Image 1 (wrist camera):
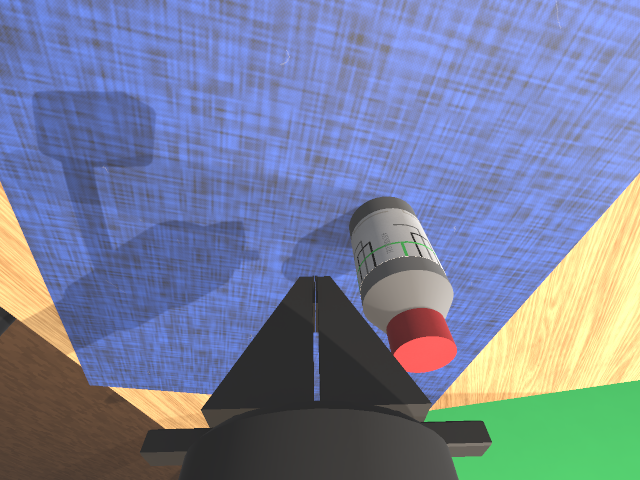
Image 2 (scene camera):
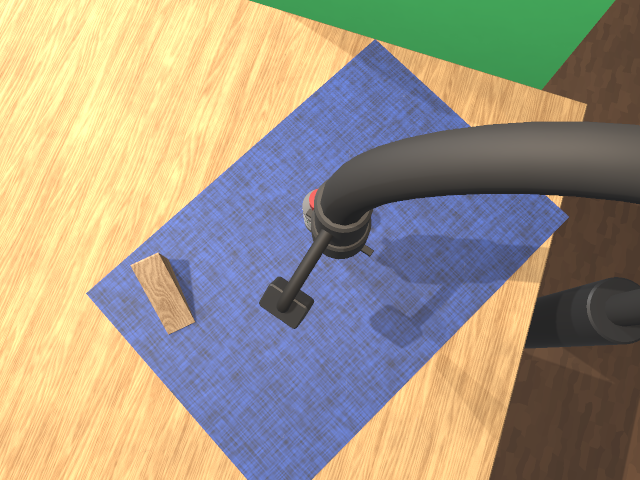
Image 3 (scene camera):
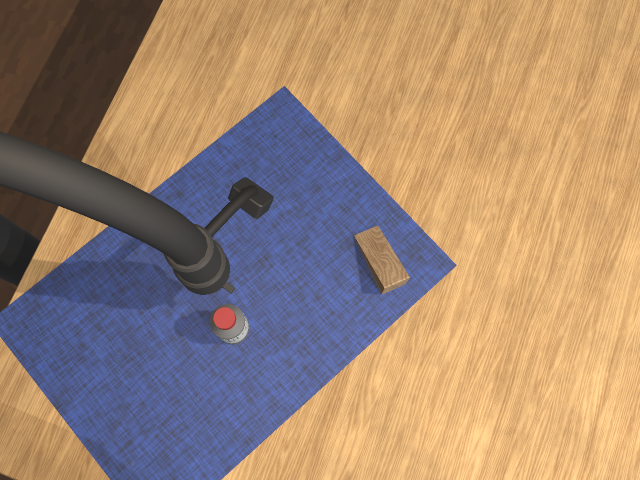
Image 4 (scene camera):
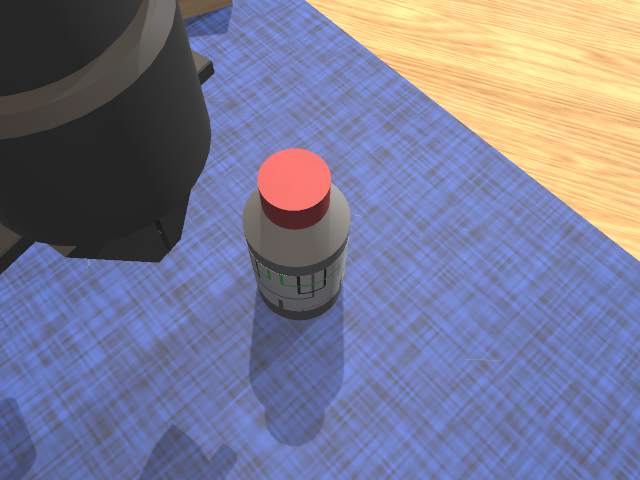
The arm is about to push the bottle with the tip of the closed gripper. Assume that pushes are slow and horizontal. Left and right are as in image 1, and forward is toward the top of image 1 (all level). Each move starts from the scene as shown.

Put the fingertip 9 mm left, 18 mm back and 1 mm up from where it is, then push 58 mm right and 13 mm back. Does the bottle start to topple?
Yes

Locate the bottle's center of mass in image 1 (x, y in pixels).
(396, 267)

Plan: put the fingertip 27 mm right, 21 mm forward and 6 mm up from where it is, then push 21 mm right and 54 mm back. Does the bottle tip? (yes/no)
yes

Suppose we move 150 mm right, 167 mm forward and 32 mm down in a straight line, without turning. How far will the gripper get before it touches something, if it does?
All the way

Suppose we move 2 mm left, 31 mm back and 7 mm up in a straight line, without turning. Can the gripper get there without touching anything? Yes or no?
Yes
